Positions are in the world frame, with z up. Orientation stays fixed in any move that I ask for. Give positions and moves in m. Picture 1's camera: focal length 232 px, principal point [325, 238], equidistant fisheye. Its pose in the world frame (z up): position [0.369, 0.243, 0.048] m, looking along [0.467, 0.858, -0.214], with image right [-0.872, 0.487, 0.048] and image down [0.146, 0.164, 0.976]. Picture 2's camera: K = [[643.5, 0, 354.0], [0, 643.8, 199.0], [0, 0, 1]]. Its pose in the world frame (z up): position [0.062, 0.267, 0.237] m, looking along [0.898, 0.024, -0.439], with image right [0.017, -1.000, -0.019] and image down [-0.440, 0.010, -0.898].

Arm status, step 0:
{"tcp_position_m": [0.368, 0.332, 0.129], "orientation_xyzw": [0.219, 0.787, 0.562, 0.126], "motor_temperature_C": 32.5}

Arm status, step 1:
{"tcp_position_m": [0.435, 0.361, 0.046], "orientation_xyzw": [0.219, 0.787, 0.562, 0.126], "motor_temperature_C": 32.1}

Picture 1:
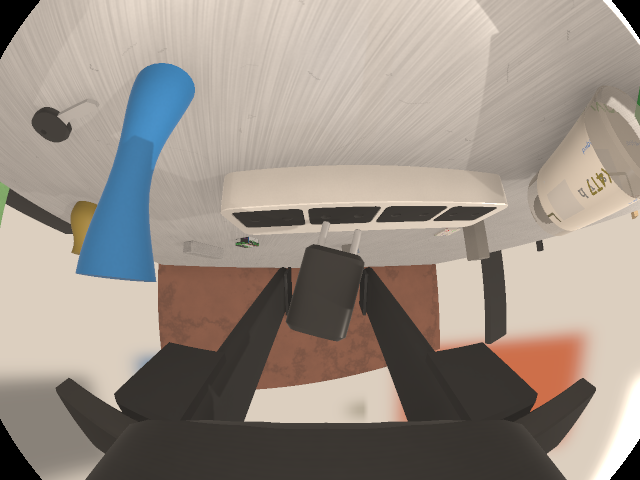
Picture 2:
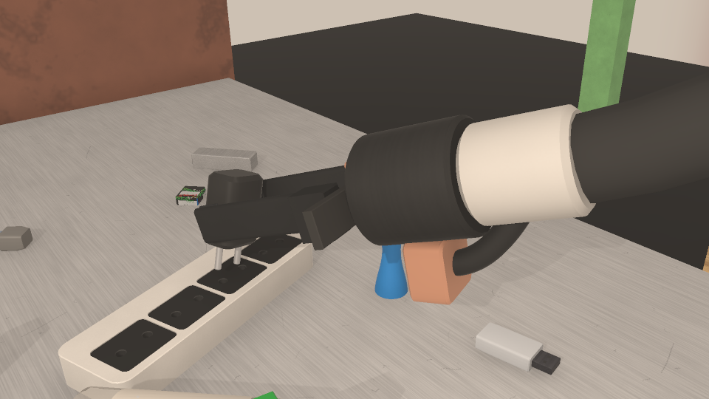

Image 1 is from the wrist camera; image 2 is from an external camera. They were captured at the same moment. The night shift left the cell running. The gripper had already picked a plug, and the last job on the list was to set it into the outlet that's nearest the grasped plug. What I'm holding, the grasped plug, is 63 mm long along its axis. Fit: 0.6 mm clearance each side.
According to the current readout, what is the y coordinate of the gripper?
0.361 m
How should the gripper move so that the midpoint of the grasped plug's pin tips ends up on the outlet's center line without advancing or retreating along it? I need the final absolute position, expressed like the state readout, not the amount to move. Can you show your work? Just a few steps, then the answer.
Now at [0.435, 0.361, 0.046]
Move by [-0.002, -0.003, 0.000]
x: 0.435 - 0.002 = 0.433
y: 0.361 - 0.003 = 0.358
z: 0.046 + 0.000 = 0.046
So: [0.433, 0.358, 0.046]
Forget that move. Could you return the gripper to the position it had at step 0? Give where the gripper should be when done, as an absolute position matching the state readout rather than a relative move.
[0.368, 0.332, 0.129]
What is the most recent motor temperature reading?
32.1 C
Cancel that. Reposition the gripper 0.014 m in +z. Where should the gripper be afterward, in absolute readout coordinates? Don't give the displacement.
[0.435, 0.361, 0.060]
